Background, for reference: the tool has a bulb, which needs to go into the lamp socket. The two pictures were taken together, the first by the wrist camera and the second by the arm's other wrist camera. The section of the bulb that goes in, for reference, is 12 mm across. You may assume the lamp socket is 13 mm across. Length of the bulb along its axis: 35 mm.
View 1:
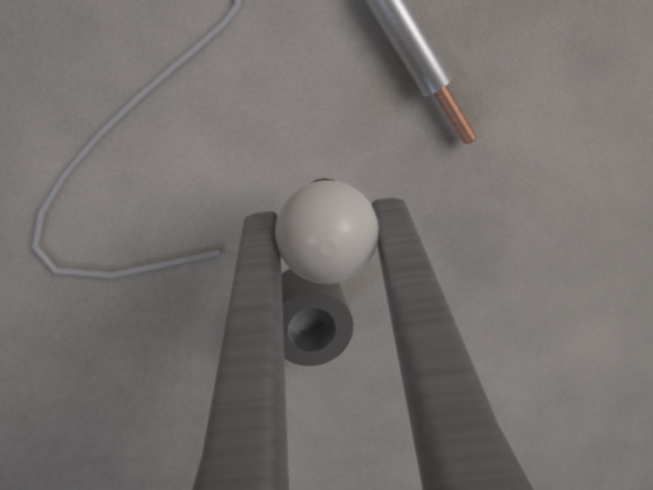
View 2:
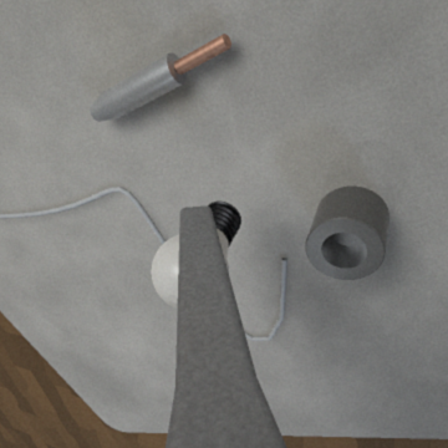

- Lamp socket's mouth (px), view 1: (312, 329)
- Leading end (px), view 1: (323, 202)
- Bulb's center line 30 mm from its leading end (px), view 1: (327, 239)
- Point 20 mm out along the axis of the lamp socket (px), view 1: (320, 369)
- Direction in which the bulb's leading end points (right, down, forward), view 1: [-0.03, -0.31, 0.95]
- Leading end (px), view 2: (224, 216)
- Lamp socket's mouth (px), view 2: (343, 250)
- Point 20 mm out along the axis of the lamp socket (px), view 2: (333, 294)
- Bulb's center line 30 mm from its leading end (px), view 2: (182, 284)
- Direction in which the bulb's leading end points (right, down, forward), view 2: [0.39, -0.67, 0.63]
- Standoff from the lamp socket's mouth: 4.2 mm
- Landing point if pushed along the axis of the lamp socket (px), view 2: (228, 209)
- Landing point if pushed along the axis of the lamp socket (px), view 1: (321, 197)
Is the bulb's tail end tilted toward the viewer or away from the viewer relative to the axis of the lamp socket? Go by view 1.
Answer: Toward
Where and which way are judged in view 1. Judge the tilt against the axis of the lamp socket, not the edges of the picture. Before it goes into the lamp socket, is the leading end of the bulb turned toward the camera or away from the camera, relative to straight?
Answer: away
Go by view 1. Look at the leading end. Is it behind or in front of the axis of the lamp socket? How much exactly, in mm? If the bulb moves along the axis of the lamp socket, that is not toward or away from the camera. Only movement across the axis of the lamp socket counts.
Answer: In front, 34.7 mm
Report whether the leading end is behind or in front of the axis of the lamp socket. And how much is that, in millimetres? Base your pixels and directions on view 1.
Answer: In front, 34.7 mm
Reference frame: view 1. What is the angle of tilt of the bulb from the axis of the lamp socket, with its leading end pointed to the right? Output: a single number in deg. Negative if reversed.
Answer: 5
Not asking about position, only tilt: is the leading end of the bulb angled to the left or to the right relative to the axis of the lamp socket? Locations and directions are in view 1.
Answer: Right
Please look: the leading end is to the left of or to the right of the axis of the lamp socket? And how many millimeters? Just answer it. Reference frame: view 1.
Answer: Right, 11.9 mm
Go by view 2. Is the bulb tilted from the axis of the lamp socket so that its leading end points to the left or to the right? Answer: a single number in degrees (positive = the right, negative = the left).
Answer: 1
